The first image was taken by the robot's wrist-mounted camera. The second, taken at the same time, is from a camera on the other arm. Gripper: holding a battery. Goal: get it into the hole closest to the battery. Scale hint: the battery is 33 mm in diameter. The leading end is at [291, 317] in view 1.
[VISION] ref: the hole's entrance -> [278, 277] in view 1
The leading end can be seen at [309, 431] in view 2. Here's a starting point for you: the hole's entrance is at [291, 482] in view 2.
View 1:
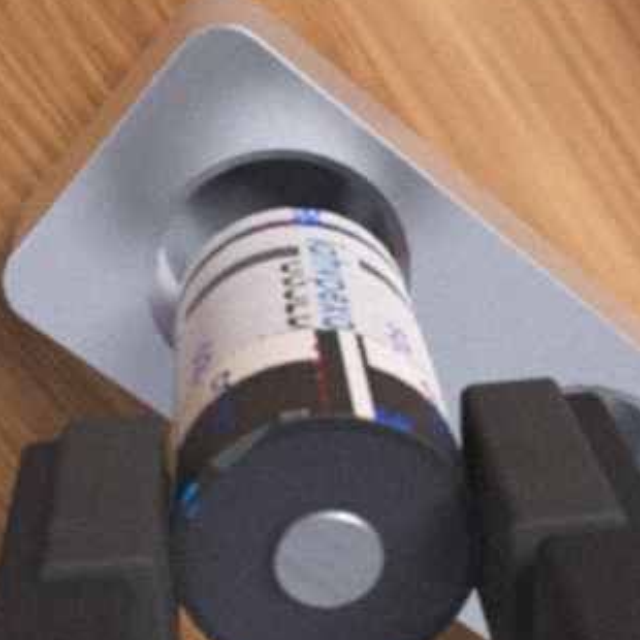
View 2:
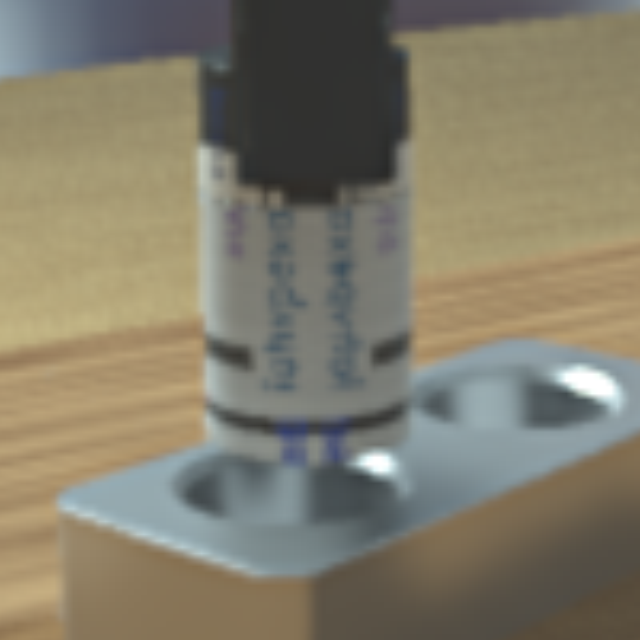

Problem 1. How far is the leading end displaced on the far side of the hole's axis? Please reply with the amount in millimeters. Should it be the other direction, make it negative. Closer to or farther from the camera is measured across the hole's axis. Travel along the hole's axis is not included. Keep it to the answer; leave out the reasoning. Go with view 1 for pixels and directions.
3.0

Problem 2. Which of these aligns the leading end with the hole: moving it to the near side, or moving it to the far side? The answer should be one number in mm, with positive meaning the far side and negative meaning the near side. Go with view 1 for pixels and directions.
-3.0

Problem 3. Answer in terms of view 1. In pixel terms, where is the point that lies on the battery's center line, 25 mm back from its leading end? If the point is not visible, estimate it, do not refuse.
[303, 398]

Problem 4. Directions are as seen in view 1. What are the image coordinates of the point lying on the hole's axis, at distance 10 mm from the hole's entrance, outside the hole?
[281, 304]

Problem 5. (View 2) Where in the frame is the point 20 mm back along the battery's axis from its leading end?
[307, 310]

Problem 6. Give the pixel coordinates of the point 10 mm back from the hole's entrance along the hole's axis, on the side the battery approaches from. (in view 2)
[291, 422]

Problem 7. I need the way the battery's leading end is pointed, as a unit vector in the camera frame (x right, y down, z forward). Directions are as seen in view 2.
[0.04, 0.97, 0.23]

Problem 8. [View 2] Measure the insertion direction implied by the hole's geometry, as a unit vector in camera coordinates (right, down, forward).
[0.04, 0.97, 0.23]

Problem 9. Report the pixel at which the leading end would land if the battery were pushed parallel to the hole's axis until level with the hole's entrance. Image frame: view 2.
[310, 479]

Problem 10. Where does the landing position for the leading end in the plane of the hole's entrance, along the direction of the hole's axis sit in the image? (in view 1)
[288, 295]
